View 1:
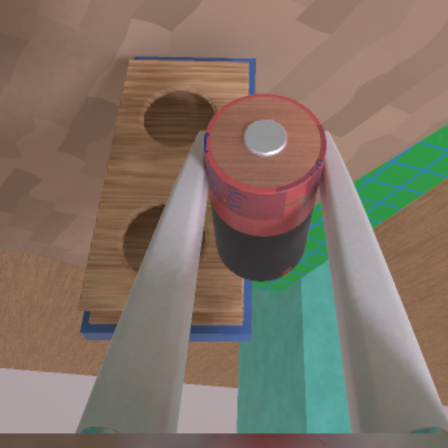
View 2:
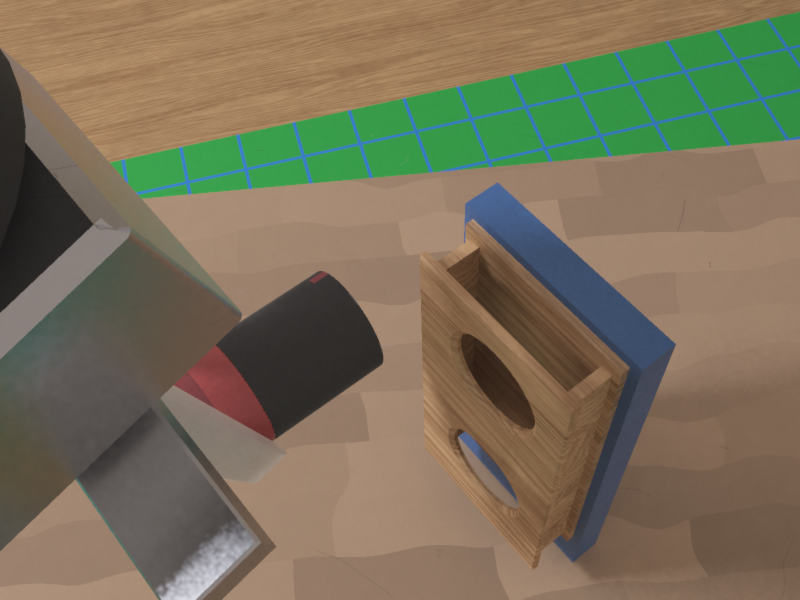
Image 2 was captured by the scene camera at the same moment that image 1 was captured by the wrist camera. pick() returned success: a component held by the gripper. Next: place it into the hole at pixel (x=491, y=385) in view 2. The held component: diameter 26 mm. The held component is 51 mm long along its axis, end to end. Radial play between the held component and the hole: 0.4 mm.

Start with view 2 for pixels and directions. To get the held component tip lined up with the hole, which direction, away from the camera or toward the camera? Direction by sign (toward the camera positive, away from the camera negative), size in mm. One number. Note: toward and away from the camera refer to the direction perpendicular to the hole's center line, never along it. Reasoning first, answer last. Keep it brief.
View 2: tip at (350, 318), hole at (491, 385)
View 1: tip at (260, 238), hole at (163, 238)
Let g be the gap along the axis, d the offset away from view 2's camera, and s the offset downward in view 2
s ≈ -31.2 mm
In view 2 it looks 16.8 mm out along the axis: 0.94 g + 0.33 d + 0.02 s = 16.8
In view 1 it looks 26.0 mm across the axis (right is positive): 0.72 d - 0.69 s = 26.0
Solving: g = 16.4 mm, d = 6.2 mm
=> 6.2

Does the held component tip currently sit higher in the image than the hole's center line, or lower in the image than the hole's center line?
Higher
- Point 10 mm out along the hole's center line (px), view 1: (159, 224)
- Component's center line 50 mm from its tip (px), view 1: (265, 139)
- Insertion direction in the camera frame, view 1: [-0.02, 0.57, 0.82]
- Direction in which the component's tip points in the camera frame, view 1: [-0.02, 0.57, 0.82]
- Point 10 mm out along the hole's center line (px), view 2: (457, 410)
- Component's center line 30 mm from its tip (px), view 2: (240, 391)
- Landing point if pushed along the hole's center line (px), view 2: (406, 280)
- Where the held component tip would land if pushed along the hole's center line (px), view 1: (259, 260)

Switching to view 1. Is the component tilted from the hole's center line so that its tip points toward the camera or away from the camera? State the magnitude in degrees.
0°
